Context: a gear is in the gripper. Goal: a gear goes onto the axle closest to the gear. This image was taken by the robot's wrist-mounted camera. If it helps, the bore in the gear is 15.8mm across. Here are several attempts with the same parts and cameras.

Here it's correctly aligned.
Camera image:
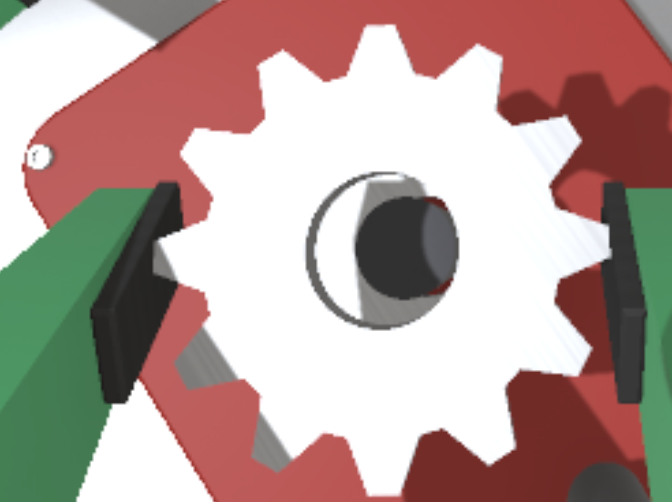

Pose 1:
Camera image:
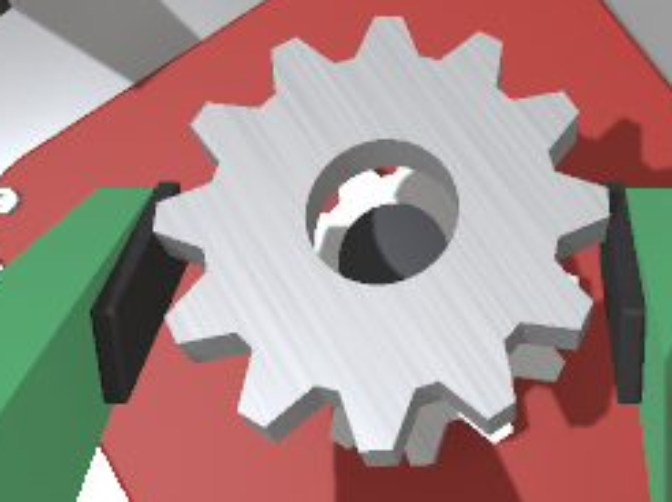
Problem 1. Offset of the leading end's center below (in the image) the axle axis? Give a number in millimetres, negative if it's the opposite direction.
-1.6
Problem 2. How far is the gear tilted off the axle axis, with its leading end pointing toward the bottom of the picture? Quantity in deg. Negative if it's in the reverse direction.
13
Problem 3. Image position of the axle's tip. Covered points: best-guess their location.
(393, 258)
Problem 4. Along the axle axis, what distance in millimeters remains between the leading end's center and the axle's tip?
Hard to tell when looking along the axis: about 2 to 17 mm. A look from the side would help.

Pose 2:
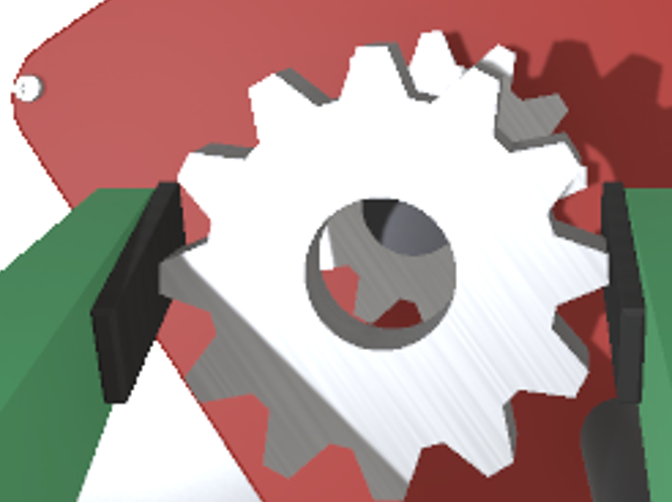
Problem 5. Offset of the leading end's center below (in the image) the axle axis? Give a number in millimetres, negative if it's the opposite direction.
5.1
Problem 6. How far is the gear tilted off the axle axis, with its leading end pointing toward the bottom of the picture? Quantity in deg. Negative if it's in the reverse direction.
-8
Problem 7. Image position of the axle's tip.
(414, 201)
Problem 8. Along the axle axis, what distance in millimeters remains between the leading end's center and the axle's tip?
Hard to tell when looking along the axis: about 5 to 20 mm. A look from the side would help.
